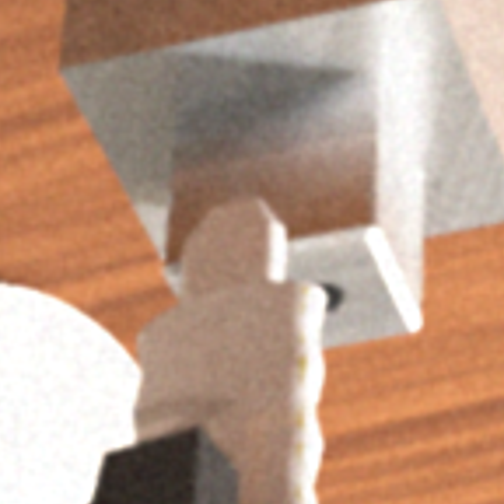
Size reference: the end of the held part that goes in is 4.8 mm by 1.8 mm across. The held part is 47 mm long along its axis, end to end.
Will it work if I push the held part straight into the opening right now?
Not yet. Tilt the held part's tail end 4 degrees away from the camera, pivoting on its tip. Roll it 6 degrees clockwise, as seen from its tail end. Move the held part 0.0029 m right and 0.0073 m away from the camera. Then push it straight in.
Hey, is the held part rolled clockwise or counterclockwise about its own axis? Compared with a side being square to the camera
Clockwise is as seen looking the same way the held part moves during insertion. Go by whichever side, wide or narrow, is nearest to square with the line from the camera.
Counterclockwise
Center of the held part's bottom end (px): [234, 210]
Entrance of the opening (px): [292, 304]
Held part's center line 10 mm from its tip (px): [226, 370]
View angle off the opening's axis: 49 degrees
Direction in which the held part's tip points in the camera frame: [-0.04, -0.79, 0.62]
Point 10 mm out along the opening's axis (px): [285, 470]
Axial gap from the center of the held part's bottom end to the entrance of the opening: 0.0010 m
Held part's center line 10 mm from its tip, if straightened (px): [224, 380]
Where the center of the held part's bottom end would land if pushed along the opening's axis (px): [235, 194]
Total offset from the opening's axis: 0.0079 m
